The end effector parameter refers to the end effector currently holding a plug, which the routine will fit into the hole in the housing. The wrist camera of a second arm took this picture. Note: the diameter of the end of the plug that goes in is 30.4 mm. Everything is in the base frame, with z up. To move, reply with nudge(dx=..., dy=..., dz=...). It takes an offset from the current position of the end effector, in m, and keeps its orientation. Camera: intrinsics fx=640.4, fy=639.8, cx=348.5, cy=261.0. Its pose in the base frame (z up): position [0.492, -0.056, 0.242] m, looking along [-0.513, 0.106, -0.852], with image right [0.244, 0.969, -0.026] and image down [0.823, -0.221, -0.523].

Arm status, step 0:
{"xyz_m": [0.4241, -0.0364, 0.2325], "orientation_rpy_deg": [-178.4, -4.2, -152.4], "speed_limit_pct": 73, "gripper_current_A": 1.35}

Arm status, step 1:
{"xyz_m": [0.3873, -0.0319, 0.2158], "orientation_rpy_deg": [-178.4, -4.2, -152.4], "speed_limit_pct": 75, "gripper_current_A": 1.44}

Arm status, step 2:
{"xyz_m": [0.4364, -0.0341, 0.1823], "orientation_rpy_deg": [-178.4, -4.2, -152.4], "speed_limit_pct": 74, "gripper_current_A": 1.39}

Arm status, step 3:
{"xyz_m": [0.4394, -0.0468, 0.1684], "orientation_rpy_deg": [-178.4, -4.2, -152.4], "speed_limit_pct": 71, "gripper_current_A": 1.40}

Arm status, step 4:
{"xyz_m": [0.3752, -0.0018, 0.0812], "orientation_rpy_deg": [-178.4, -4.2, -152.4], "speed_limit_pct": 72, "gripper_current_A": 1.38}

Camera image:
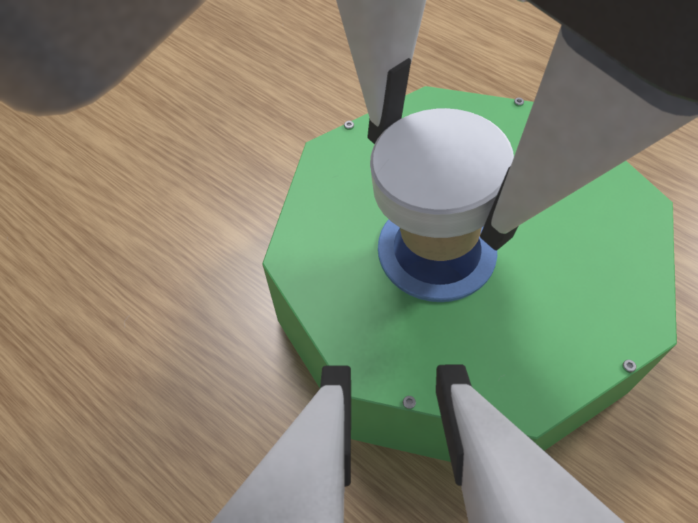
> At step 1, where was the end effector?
[0.3873, -0.0319, 0.2158]

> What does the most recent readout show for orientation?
[-178.4, -4.2, -152.4]

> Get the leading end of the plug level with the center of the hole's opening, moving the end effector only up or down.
nudge(dx=0.0000, dy=0.0000, dz=-0.0113)

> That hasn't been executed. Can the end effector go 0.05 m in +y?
nudge(dx=0.0000, dy=0.0500, dz=0.0000)
